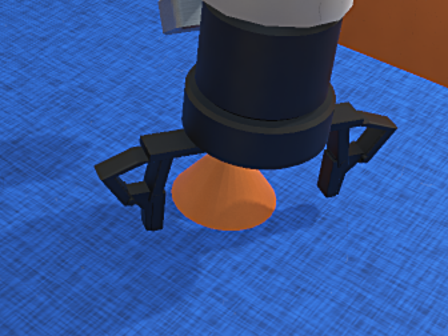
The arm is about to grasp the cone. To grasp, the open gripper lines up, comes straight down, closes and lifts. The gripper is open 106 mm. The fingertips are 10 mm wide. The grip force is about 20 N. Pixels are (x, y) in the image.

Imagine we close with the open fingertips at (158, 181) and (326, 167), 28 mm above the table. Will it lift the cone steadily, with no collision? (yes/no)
no
